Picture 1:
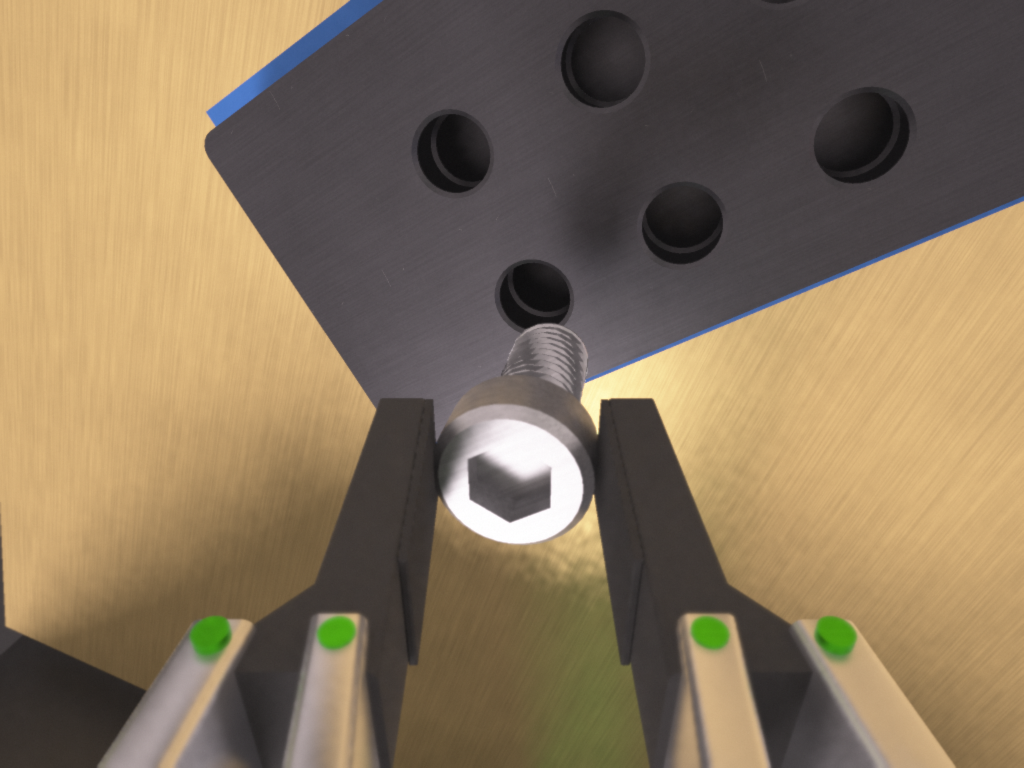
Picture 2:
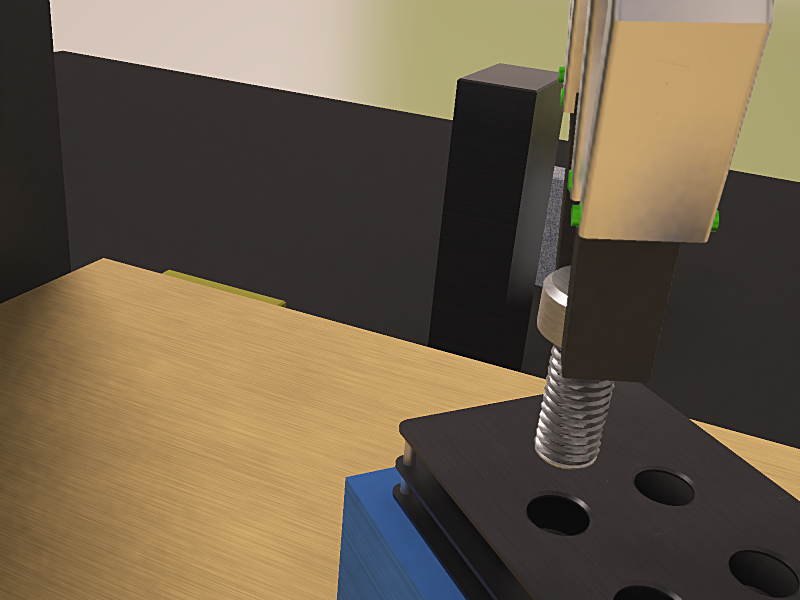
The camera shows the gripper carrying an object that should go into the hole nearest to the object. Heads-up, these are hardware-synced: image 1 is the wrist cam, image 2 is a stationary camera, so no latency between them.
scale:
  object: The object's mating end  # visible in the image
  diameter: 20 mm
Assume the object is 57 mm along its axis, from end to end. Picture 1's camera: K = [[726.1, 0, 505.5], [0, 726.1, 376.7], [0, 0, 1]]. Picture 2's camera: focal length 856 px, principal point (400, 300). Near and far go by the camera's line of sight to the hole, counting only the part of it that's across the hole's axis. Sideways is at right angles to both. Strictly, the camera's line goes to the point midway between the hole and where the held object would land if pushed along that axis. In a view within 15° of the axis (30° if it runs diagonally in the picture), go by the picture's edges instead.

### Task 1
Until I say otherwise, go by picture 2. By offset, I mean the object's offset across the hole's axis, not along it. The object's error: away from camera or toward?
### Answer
Toward the camera.
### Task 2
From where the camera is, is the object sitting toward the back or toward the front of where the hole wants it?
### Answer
front
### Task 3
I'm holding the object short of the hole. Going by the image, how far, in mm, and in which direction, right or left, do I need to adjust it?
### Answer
2 mm, right
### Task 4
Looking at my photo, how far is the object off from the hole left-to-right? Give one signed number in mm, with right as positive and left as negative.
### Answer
-2 mm
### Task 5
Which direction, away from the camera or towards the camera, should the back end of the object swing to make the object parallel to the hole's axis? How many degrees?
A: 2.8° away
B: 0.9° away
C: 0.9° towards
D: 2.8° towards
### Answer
A
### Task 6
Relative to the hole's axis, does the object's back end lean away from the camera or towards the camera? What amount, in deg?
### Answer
Towards, 2.8°
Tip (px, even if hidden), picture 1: (550, 357)
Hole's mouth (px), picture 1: (533, 298)
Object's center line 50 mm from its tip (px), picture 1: (516, 462)
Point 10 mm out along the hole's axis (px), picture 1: (526, 310)
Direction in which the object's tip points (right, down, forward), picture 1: [0.19, -0.43, 0.88]
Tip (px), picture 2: (565, 451)
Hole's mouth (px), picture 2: (558, 512)
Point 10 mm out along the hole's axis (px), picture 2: (563, 488)
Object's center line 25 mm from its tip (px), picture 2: (579, 383)
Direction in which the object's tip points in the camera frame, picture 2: [-0.08, 0.89, 0.46]
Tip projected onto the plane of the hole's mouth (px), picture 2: (549, 532)
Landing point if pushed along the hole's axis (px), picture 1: (570, 314)
